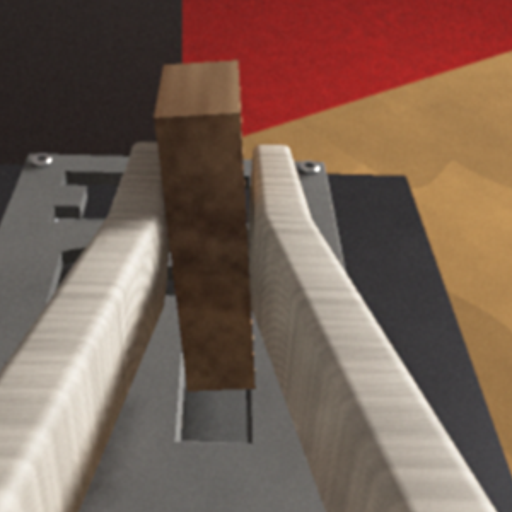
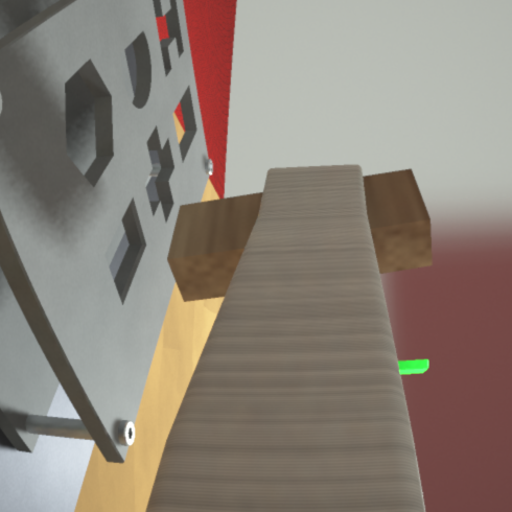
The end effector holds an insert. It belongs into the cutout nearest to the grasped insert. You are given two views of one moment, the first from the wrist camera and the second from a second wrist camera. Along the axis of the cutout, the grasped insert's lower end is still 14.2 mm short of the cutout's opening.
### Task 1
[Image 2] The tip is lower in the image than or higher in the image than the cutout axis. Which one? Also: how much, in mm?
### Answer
1.0 mm lower
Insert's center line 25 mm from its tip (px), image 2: (281, 237)
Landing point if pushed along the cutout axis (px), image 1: (219, 396)
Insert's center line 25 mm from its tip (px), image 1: (213, 252)
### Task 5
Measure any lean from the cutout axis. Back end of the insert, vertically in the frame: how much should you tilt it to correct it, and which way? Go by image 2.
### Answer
7°, down
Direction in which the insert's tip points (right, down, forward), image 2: [-0.99, 0.16, 0.04]
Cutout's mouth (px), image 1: (214, 395)
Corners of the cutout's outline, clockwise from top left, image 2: (132, 201), (145, 244), (122, 300), (106, 255)
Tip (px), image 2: (181, 252)
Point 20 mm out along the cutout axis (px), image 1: (217, 329)
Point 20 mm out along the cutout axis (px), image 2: (204, 247)
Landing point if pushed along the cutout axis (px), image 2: (128, 253)
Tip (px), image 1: (221, 350)
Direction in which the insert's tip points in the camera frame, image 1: [0.07, 0.87, 0.49]
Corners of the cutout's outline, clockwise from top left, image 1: (185, 354), (246, 356), (248, 440), (179, 438)
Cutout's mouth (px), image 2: (127, 249)
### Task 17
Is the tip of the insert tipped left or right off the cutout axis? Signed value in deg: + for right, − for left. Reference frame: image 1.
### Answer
5
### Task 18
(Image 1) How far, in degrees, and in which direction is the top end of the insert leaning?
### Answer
5° to the left
